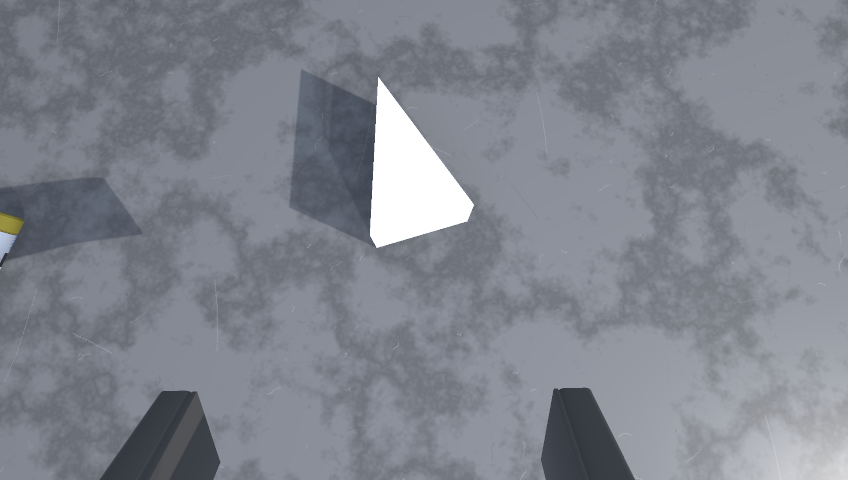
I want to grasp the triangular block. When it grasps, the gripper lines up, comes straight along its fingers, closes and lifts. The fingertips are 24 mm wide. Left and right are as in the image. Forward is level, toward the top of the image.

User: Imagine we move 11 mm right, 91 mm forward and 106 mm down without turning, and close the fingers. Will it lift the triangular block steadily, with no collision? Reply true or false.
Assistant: true

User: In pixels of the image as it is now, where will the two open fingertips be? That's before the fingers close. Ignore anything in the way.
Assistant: [345, 183] and [503, 183]
